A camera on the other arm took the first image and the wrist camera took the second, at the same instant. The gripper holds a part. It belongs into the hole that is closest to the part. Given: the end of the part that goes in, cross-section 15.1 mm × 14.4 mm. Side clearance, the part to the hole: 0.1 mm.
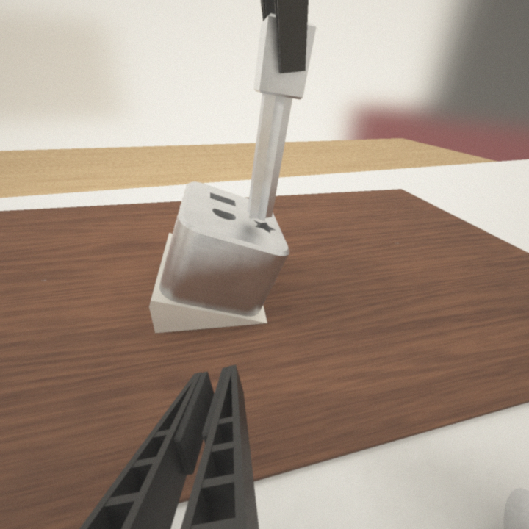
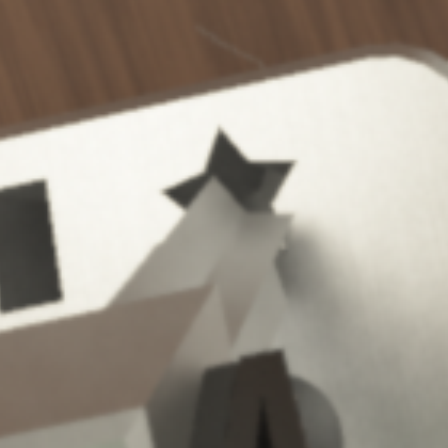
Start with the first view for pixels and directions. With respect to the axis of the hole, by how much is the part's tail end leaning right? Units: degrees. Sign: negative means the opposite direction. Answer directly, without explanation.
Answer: -13
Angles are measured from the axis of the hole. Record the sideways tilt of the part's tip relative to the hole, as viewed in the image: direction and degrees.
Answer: Right, 13°
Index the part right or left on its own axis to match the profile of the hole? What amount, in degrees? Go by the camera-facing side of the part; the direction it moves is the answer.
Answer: 0°
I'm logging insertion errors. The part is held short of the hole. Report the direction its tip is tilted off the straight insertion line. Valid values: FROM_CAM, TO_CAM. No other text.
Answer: FROM_CAM
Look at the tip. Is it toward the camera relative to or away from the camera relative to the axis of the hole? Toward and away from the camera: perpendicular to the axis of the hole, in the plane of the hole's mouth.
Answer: toward
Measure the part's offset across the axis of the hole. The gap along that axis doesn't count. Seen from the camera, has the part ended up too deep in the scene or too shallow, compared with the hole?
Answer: Too shallow
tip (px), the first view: [258, 215]
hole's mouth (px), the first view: [264, 226]
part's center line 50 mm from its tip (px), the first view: [272, 123]
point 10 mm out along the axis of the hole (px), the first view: [270, 211]
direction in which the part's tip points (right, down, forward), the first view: [-0.15, 0.85, 0.50]
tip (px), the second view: [230, 252]
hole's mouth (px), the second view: [232, 199]
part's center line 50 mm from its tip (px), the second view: [138, 405]
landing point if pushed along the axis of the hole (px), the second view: [238, 253]
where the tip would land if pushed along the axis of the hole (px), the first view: [255, 223]
